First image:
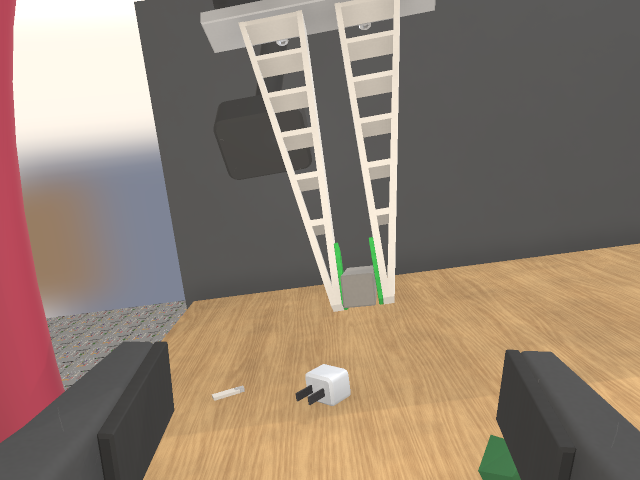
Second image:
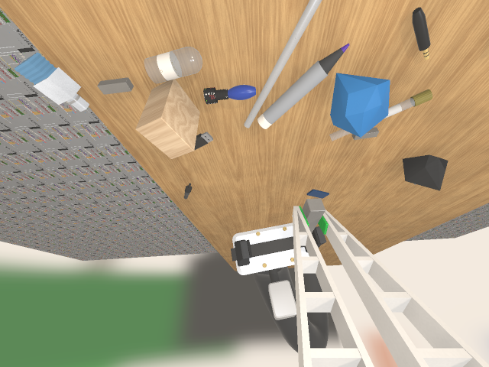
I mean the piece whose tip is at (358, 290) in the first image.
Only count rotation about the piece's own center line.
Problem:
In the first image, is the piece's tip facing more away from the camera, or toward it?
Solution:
Toward
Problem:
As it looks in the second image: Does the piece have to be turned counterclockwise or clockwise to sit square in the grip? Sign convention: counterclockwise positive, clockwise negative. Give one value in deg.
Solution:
-3
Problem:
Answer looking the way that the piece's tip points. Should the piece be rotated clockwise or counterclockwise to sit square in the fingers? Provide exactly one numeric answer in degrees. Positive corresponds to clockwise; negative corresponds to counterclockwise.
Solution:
3
